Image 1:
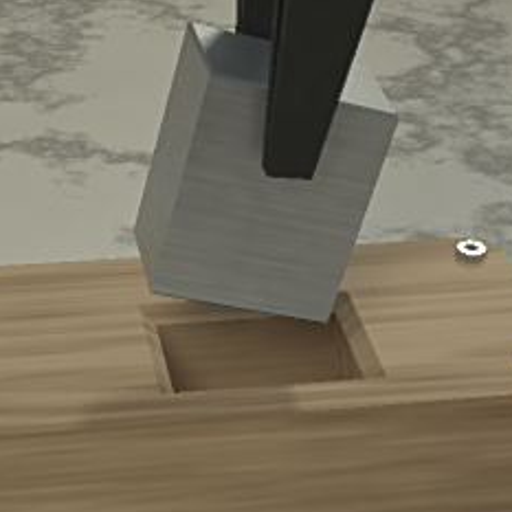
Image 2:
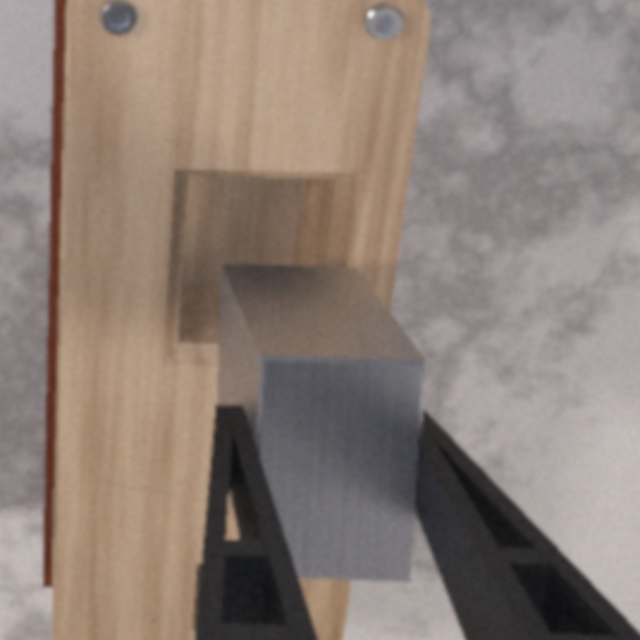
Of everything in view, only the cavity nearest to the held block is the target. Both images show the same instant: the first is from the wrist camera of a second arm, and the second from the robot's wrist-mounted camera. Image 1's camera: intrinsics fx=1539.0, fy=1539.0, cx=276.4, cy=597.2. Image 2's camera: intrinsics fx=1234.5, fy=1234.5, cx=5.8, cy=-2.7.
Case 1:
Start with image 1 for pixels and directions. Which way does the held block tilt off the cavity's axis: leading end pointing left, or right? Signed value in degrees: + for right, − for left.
-15
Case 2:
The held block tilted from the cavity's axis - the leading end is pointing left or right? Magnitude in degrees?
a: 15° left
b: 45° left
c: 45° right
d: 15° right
a
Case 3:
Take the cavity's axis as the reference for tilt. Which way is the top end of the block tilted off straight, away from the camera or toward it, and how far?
Away from the camera, 3 degrees
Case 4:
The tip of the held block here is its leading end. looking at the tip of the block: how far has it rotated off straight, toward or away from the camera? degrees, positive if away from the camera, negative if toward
-3°
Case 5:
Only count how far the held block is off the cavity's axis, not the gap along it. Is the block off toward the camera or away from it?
toward
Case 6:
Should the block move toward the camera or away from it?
away
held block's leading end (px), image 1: (228, 278)
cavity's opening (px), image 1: (259, 339)
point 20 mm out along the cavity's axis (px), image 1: (264, 195)
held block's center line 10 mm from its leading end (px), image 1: (250, 204)
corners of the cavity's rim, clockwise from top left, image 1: (155, 311), (336, 299), (367, 369), (174, 384)
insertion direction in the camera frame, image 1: [-0.04, 0.76, 0.65]
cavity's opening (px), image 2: (256, 272)
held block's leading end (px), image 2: (284, 356)
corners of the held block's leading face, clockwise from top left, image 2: (221, 262), (356, 265), (347, 449), (214, 445)
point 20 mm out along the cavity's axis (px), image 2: (285, 378)
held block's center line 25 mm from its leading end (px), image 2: (333, 461)
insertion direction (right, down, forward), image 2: [0.03, -0.37, 0.93]
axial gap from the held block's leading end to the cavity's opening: 10.3 mm
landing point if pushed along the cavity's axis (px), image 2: (270, 304)
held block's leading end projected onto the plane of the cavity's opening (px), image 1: (226, 350)
